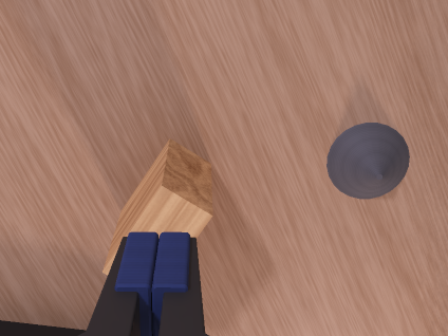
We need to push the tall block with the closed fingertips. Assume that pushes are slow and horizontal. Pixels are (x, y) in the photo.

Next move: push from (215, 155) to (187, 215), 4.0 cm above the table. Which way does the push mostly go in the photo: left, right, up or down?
down

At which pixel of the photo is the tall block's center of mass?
(161, 213)

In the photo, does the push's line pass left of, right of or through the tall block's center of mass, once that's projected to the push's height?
Right of it

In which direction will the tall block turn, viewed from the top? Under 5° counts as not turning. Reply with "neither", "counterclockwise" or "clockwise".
clockwise
